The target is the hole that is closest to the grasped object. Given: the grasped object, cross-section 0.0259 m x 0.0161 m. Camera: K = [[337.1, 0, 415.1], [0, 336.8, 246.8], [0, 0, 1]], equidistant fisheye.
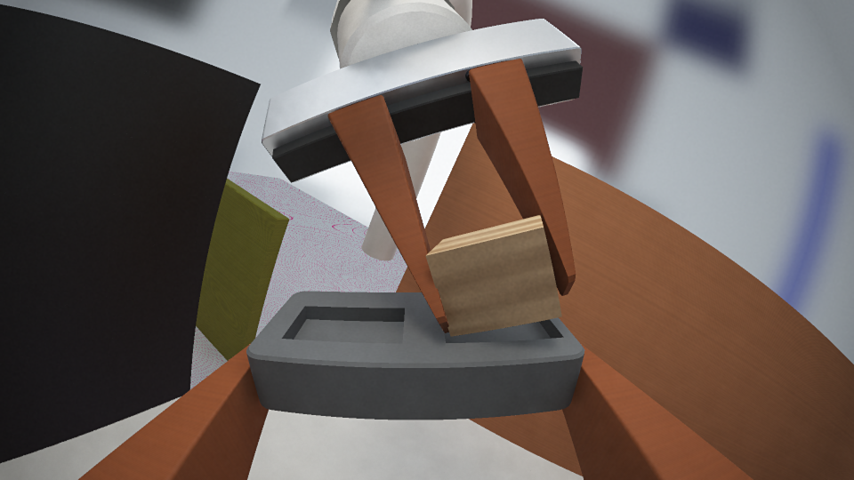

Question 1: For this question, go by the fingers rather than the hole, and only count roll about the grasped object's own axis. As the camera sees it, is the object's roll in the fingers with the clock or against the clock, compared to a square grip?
with the clock
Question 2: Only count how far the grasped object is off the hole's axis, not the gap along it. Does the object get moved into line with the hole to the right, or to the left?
left
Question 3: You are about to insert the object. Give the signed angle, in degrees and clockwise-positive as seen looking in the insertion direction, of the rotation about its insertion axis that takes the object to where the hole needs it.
-18°
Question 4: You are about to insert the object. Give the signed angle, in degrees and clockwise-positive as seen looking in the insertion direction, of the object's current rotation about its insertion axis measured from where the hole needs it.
+18°
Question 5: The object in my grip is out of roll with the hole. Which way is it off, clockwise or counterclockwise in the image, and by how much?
Clockwise, by 18°.
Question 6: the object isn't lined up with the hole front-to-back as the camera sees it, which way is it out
forward, toward the camera
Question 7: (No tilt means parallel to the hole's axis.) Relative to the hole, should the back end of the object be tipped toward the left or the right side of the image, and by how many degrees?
Toward the right side, 18 degrees
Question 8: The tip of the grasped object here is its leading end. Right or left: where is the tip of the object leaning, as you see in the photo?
right
